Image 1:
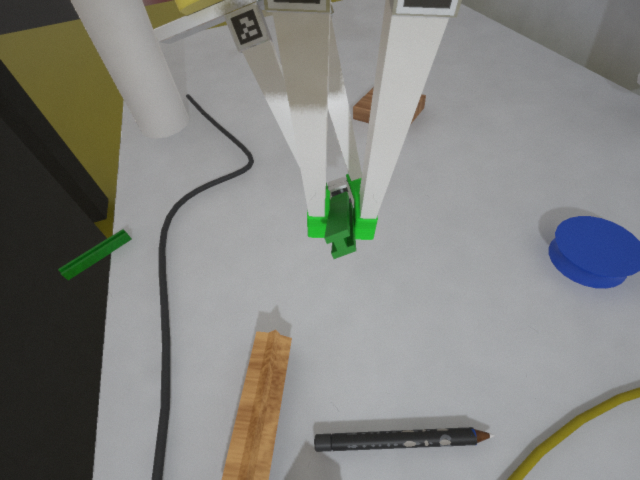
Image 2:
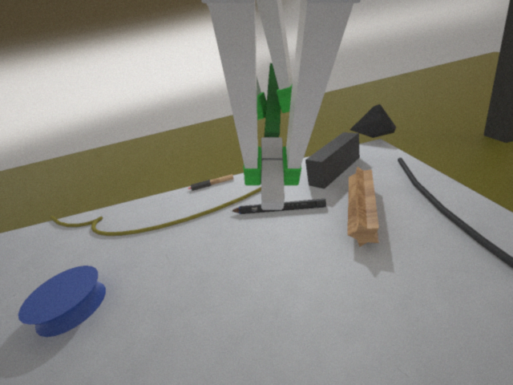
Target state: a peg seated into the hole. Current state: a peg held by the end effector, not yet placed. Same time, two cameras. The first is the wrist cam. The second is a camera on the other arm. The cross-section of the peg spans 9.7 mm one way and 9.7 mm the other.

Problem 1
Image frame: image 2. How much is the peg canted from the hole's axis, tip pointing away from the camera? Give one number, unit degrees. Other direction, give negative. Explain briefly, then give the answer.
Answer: Tip at [271, 137]
50 mm back along its center line: [274, 84]
If it were straight, that would be at [270, 81]
The difference has a component of 3.1 px further from the camera
At about 1.09 px/mm, that's 3.1 / 1.09 = 2.8 mm
Its back end leans asin(2.8 / 50) = 3° that way, so its tip points nearer to the camera
=> -3
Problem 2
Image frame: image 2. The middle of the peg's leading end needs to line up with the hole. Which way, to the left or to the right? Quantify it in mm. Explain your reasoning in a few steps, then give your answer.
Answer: Tip at [271, 137], hole at [271, 143]
Gap along the axis ≈ 6.0 mm
Pushed straight in, it lands at [271, 145]
Its miss has a component of 0.3 px to the right
Scale that way ≈ 1.57 px/mm
Offset = 0.3 / 1.57 = 0.2 mm
=> Left, 0.2 mm
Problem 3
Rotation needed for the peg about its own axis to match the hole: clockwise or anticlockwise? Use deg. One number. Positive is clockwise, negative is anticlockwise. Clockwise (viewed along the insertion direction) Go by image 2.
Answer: 4
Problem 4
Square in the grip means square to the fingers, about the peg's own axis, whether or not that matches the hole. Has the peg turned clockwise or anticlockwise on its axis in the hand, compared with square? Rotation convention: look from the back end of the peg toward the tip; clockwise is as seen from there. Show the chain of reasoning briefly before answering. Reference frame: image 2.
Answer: Across its tip, its midline runs from [264, 136] to [279, 138]
Square in the fingers, that would run from [264, 139] to [278, 136]
So it's rolled about 25° anticlockwise
=> Anticlockwise
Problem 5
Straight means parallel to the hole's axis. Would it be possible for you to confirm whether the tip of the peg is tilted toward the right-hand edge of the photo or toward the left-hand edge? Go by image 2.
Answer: It is tilted toward the left-hand edge.
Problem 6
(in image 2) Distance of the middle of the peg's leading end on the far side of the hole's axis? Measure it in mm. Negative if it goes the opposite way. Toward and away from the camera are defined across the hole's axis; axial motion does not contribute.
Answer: 1.4
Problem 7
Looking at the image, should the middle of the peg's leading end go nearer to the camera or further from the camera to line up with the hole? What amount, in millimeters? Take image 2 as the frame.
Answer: Nearer, 1.4 mm
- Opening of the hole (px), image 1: [341, 197]
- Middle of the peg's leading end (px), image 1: [342, 202]
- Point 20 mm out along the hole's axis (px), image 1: [342, 204]
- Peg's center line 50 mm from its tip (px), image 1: [340, 230]
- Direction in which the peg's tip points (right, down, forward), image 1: [0.05, -0.36, 0.93]
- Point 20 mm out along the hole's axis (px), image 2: [270, 119]
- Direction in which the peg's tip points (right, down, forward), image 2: [-0.06, 0.87, -0.48]
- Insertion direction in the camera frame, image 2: [0.00, 0.90, -0.44]
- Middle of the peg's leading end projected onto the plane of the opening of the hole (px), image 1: [341, 200]
